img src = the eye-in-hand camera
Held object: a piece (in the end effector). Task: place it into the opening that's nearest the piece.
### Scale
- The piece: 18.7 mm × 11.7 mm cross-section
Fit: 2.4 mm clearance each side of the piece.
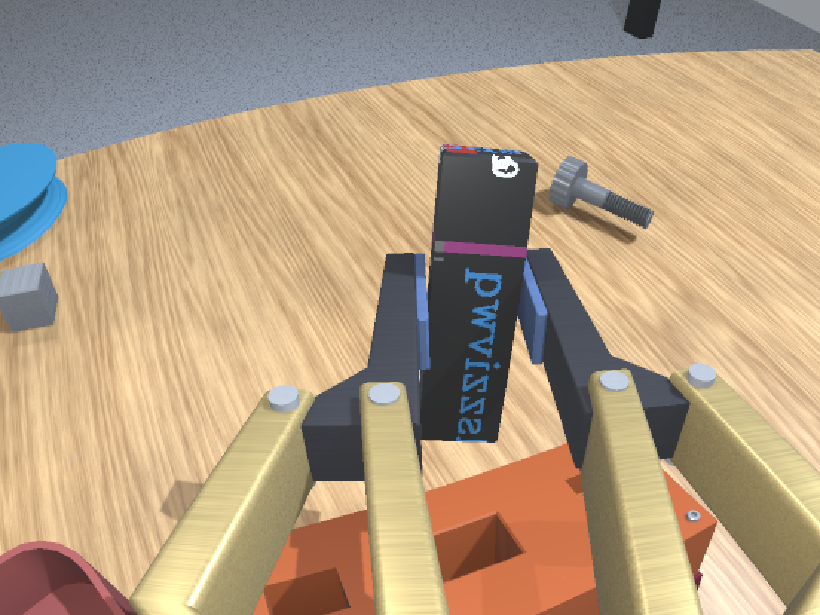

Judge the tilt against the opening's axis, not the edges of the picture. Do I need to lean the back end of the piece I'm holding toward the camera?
Yes.
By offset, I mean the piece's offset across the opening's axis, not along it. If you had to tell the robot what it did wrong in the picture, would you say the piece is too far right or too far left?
I'd say it's too far left.
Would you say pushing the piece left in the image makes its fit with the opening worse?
Yes
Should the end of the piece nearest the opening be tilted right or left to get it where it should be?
right
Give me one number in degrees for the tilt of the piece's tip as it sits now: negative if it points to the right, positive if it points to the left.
+7°
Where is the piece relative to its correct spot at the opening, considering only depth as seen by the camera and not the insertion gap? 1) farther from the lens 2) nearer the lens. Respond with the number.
1
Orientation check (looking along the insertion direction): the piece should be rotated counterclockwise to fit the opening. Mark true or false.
True
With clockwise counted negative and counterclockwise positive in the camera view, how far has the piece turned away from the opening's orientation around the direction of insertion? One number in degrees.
-20°
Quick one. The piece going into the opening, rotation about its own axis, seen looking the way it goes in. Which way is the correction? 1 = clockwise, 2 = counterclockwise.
2
